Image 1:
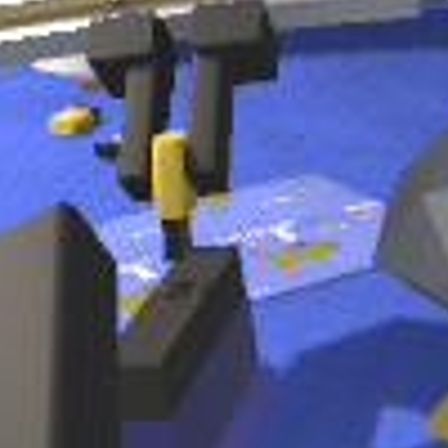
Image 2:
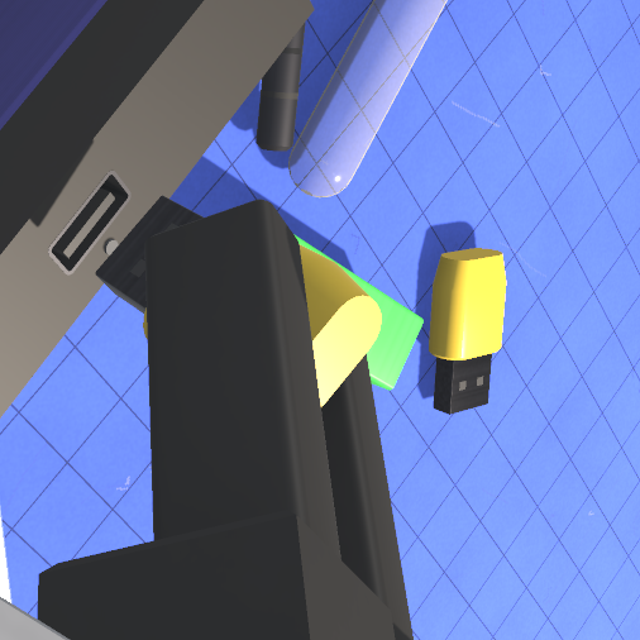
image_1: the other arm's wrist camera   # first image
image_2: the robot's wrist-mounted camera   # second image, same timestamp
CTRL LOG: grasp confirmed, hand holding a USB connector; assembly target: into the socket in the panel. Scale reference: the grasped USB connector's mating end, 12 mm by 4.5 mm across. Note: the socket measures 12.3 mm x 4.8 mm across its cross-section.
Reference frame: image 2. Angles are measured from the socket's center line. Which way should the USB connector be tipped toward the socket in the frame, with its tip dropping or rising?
dropping
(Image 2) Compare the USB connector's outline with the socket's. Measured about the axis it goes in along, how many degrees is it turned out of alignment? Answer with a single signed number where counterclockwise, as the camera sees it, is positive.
+2 degrees
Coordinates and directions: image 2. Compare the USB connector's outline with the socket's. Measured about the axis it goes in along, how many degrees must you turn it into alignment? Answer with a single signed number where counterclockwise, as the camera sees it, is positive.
-2 degrees
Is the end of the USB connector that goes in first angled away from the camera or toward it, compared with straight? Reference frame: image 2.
away
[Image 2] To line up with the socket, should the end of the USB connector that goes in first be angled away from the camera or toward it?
toward
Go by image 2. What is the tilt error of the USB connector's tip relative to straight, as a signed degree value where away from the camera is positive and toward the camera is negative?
+7°
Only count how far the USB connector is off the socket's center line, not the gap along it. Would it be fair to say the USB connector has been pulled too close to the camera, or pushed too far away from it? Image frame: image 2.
pulled
